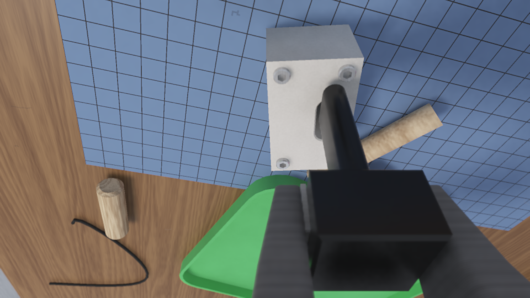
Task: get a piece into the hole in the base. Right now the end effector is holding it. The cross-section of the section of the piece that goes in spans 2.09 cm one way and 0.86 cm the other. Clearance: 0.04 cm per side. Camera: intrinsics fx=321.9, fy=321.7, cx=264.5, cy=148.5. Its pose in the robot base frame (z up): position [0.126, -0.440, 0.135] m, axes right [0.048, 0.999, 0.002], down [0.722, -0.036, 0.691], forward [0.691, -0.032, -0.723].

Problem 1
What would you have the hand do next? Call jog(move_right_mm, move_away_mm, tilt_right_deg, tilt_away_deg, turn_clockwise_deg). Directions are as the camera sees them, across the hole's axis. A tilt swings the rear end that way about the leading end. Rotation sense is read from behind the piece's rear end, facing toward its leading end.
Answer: jog(-3.0, 9.6, 0, -1, -3)

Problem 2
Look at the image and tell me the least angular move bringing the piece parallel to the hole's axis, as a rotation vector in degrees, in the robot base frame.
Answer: [0, -1, 0]

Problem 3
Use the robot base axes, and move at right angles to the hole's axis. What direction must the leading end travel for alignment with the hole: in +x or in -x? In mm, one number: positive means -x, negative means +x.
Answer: -10

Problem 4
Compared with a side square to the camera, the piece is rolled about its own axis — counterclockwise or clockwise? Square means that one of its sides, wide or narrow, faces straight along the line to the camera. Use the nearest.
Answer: Clockwise

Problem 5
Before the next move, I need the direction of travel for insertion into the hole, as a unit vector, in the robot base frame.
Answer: [0.00, 0.00, -1.00]

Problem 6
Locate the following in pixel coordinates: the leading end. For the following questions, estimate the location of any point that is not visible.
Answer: (331, 105)

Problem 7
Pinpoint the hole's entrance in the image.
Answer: (327, 121)

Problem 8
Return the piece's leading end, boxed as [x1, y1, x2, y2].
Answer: [321, 85, 341, 122]

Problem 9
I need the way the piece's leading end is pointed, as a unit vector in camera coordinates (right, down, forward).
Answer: [0.00, -0.70, 0.71]

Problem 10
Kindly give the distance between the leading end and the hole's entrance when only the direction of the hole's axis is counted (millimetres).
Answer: 2 mm

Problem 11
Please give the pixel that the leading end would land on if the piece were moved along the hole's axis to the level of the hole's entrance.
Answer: (330, 101)
